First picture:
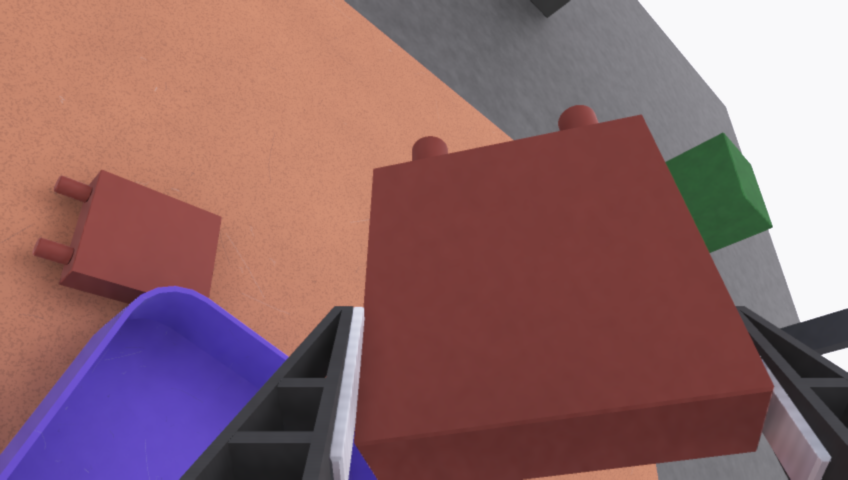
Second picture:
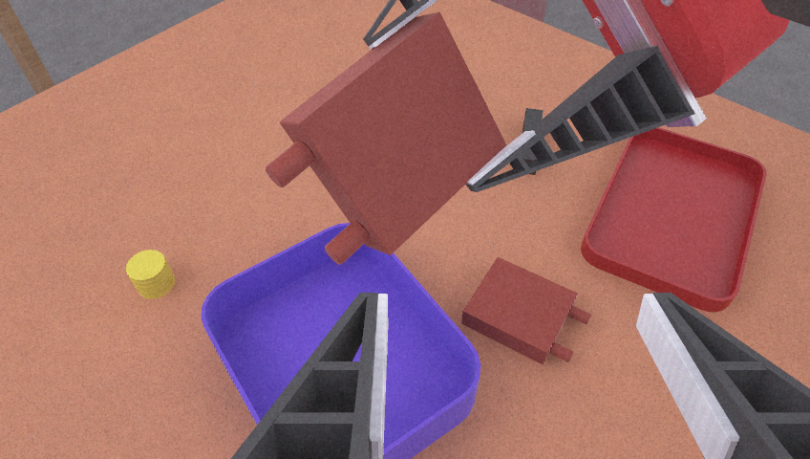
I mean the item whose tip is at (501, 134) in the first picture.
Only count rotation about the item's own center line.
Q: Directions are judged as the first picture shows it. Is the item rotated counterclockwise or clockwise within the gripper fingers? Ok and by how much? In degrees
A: 13.4° counterclockwise

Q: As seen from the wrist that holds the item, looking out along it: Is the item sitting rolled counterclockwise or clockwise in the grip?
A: Counterclockwise

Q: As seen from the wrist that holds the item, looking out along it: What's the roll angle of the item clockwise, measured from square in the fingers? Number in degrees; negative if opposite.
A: -13.4
